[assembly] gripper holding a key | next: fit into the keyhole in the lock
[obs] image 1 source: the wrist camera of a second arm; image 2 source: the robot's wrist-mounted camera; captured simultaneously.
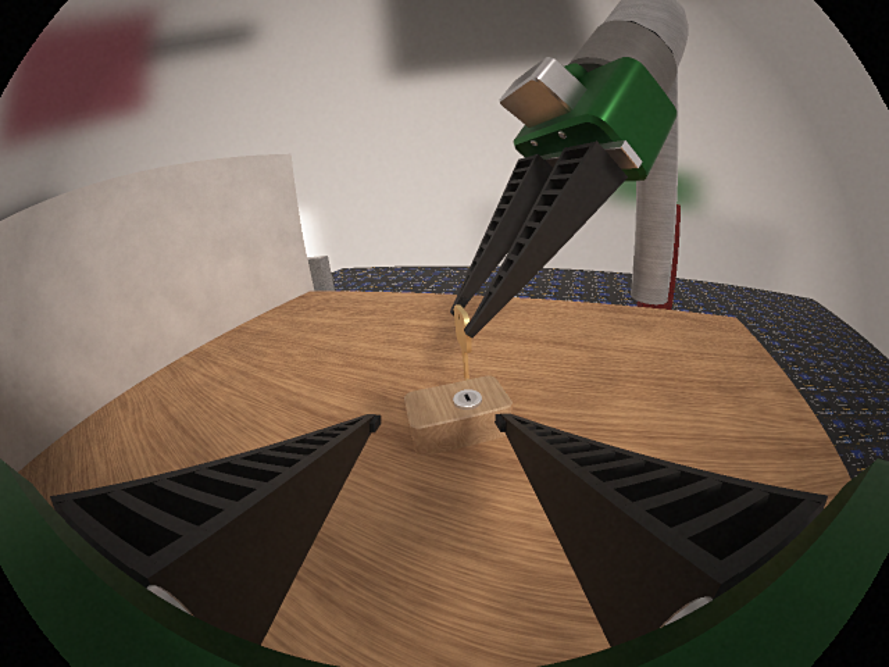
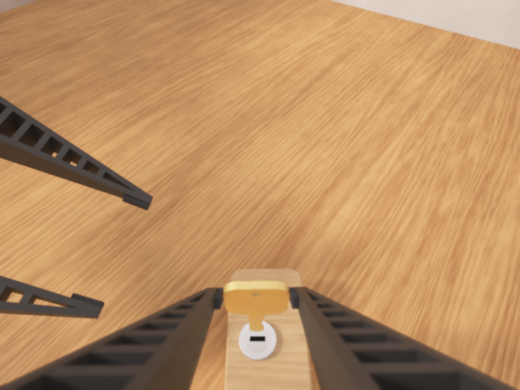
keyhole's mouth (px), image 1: (467, 397)
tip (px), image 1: (466, 379)
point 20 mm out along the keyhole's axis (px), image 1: (465, 374)
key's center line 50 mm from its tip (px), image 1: (461, 311)
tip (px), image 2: (257, 329)
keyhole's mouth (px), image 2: (257, 338)
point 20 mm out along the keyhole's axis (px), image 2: (257, 326)
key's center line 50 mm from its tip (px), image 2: (256, 286)
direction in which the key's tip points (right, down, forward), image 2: [0.01, 0.64, 0.76]
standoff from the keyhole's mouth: 16 mm
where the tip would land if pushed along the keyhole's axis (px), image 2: (257, 339)
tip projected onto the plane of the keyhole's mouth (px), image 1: (467, 397)
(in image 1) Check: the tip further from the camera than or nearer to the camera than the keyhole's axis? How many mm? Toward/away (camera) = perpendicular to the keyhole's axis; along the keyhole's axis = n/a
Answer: 0 mm
